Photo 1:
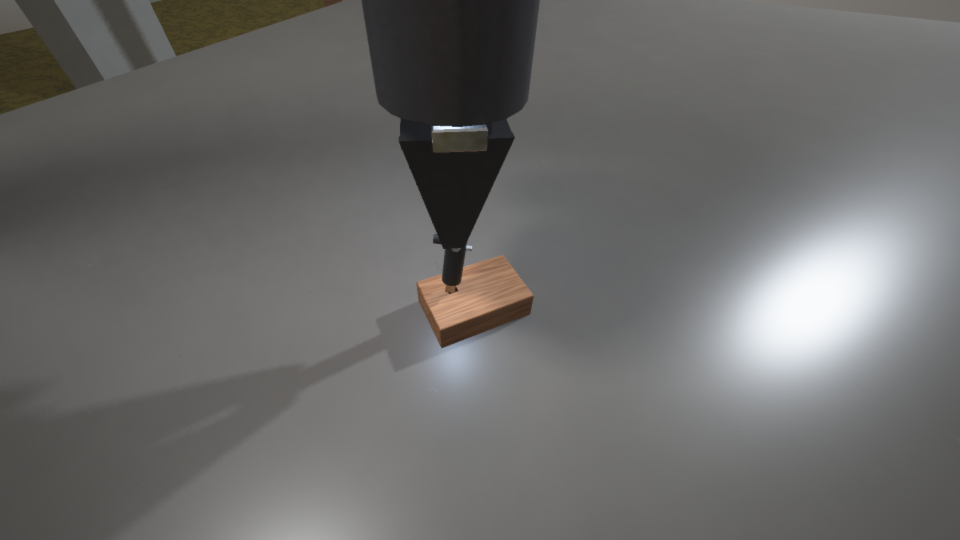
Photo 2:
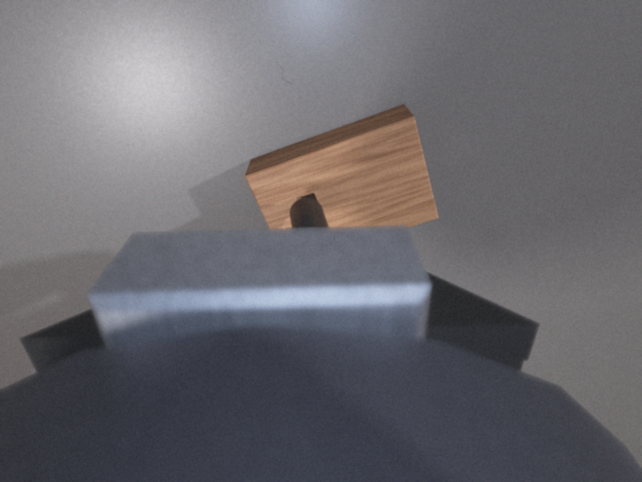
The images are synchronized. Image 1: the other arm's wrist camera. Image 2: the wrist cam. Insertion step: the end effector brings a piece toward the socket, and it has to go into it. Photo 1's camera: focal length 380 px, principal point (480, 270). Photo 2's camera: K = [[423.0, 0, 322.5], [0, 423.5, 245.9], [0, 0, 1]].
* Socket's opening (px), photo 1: (452, 290)
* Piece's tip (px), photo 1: (450, 290)
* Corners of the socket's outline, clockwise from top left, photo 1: (446, 289), (456, 286), (458, 290), (448, 294)
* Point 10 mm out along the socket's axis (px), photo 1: (452, 276)
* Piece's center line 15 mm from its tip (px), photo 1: (452, 269)
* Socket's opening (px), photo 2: (307, 200)
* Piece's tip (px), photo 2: (303, 202)
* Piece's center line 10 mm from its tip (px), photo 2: (307, 215)
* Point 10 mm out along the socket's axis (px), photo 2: (307, 214)
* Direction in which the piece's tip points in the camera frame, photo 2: [-0.14, -0.48, 0.87]
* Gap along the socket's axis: 0.5 mm
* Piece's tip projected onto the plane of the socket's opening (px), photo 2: (303, 201)
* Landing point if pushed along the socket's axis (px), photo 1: (450, 291)
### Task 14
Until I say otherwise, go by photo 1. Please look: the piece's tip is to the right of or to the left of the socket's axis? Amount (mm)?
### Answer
Left, 1.3 mm
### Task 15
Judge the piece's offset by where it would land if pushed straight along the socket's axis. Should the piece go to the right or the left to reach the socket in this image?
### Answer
The right
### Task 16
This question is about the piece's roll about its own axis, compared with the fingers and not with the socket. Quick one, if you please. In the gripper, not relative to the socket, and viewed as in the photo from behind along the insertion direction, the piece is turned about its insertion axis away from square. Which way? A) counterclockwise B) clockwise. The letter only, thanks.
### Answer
B
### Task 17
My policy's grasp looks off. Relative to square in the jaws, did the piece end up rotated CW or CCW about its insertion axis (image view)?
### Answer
CW
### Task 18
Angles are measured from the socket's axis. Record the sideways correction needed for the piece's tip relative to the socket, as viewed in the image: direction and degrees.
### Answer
Right, 7°
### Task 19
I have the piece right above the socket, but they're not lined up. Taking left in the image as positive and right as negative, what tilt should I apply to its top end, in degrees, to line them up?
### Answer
7°
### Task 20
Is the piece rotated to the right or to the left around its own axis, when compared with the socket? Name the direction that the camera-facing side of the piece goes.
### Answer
Left
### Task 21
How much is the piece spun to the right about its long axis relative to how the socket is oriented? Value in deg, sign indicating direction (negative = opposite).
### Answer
-27
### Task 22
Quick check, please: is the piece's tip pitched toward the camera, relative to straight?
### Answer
Yes
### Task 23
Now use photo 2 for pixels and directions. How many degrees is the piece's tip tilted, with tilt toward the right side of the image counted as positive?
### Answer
-7°
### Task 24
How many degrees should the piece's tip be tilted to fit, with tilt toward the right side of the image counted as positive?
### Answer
7°
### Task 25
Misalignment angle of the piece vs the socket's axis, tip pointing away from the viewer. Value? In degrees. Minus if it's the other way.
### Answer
2
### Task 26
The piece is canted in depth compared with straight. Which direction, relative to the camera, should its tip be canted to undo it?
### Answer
Toward the camera
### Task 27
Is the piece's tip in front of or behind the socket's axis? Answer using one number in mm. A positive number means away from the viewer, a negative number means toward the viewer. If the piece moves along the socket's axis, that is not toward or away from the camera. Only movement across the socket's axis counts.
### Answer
0.5
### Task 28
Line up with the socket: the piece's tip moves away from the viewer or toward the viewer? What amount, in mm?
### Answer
Toward, 0.5 mm
